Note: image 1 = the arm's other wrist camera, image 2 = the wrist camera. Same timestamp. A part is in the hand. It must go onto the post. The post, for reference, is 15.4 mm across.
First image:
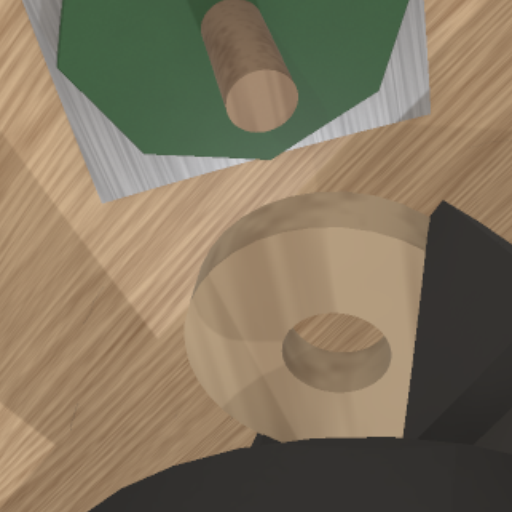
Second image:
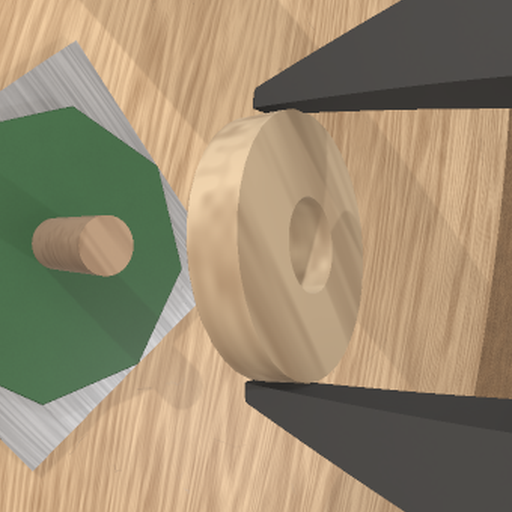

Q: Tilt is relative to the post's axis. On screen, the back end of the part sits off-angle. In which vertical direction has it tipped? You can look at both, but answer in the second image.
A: Up
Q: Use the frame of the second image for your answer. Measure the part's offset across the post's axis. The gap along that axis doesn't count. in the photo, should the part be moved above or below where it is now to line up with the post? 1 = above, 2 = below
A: 2
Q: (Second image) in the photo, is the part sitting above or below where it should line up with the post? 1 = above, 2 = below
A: 1
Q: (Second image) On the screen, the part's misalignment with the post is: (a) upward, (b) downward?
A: (a) upward
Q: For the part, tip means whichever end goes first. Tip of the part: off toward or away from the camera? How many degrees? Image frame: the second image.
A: Toward, 19.6°
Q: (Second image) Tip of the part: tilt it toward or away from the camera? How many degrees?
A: Away, 19.6°
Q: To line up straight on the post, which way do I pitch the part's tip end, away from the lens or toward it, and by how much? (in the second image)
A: Away from the lens, 19.6°
